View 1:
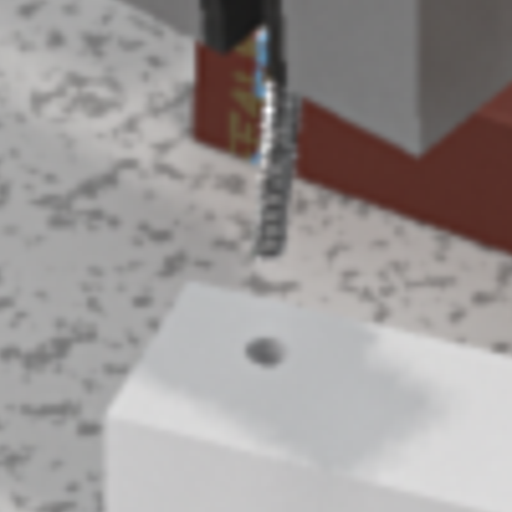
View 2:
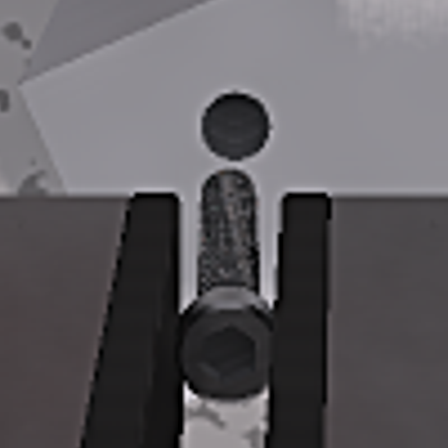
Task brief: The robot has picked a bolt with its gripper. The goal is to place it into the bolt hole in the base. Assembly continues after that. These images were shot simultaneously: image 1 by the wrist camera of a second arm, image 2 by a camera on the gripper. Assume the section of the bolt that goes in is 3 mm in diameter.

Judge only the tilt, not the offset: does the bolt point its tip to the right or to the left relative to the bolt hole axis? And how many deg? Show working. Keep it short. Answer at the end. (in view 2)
Tip at (228, 194)
20 mm back along its center line: (228, 314)
If it were straight, that would be at (213, 316)
The difference has a component of 15.3 px to the right
At about 22.22 px/mm, that's 15.3 / 22.22 = 0.7 mm
Its rear end leans asin(0.7 / 20) = 2° that way, so its tip points to the left
Final answer: Left, 2 deg
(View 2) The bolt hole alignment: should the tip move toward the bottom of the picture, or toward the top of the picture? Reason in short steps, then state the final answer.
Tip at (228, 194), bolt hole at (235, 126)
Gap along the axis ≈ 11.0 mm
Pushed straight in, it lands at (235, 140)
Its miss has a component of 14.2 px toward the bottom of the picture
Scale that way ≈ 17.51 px/mm
Offset = 14.2 / 17.51 = 0.8 mm
Final answer: Up
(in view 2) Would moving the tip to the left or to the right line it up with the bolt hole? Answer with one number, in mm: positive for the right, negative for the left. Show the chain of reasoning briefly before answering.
Tip at (228, 194), bolt hole at (235, 126)
Gap along the axis ≈ 11.0 mm
Pushed straight in, it lands at (235, 140)
Its miss has a component of 0.3 px to the left
Scale that way ≈ 17.74 px/mm
Offset = 0.3 / 17.74 = 0.0 mm
Final answer: 0.0
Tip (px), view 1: (267, 252)
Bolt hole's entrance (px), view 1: (267, 351)
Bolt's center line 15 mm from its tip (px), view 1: (283, 100)
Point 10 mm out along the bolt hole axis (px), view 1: (273, 258)
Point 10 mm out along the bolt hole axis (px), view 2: (229, 174)
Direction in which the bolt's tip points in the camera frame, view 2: [-0.05, -0.05, 1.00]
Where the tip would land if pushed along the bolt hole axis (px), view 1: (260, 355)
